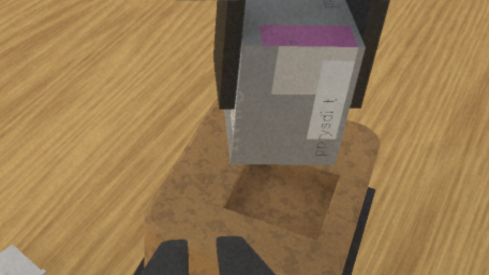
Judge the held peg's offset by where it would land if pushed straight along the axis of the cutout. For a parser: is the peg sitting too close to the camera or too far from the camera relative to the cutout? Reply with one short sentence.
It is too close to the camera.
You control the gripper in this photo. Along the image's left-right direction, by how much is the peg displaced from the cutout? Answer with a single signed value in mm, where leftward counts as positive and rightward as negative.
+5 mm
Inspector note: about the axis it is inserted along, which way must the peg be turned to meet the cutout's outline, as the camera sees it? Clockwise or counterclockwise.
clockwise
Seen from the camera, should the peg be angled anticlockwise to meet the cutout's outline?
No
